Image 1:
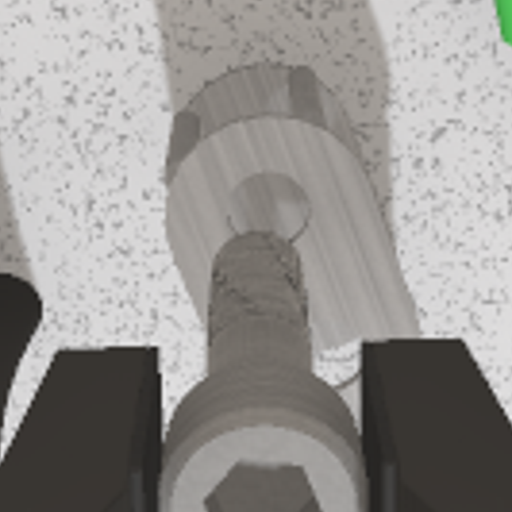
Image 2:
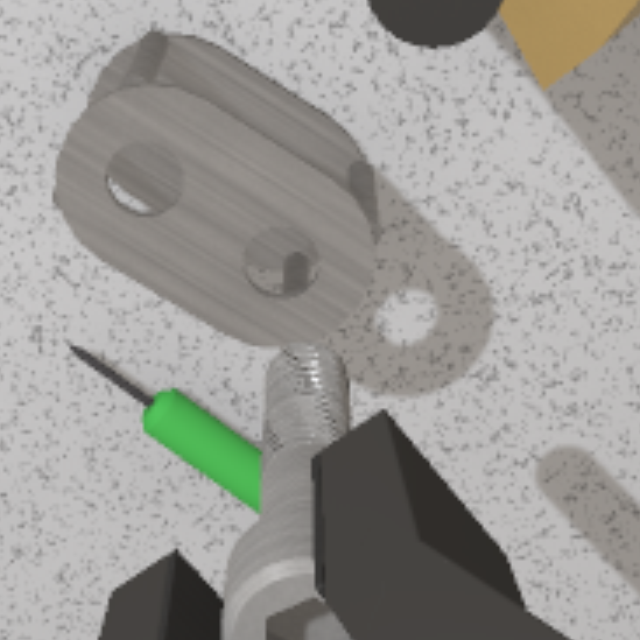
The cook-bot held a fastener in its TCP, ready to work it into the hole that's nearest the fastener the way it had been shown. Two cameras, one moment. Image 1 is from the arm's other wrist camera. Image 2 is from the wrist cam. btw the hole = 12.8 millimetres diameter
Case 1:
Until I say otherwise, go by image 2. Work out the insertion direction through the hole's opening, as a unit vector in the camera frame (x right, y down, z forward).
[0.04, -0.35, 0.93]

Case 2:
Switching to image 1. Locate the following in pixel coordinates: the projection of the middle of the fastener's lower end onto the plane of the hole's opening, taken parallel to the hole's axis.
(253, 184)

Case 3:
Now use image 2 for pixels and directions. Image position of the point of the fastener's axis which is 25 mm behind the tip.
(308, 464)

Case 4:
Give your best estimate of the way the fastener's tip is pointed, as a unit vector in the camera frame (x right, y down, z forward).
[0.02, -0.36, 0.93]

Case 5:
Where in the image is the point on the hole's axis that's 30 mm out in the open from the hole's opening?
(276, 336)

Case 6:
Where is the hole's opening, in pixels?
(281, 263)

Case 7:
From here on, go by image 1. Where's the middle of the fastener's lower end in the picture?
(257, 273)

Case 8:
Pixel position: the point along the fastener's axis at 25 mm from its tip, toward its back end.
(259, 347)

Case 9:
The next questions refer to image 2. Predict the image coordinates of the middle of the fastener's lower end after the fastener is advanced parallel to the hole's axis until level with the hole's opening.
(308, 275)

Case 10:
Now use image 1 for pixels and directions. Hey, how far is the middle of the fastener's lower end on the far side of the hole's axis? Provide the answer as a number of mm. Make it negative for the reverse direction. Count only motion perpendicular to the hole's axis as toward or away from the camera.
-4.5

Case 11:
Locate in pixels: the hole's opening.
(268, 211)

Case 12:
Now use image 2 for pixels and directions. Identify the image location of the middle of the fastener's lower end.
(306, 377)

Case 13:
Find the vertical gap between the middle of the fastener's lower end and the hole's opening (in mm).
39.2

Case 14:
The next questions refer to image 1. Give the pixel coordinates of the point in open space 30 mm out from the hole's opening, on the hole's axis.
(273, 279)
